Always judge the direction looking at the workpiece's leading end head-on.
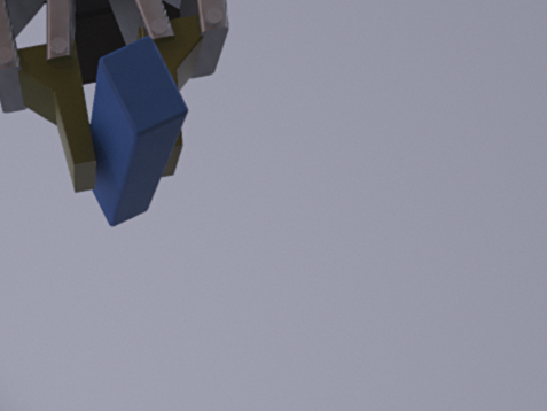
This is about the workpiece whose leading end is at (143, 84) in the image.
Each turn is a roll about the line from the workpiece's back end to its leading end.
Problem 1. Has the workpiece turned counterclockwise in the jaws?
yes
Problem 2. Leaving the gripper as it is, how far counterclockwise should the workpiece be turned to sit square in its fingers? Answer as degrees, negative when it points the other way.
-16
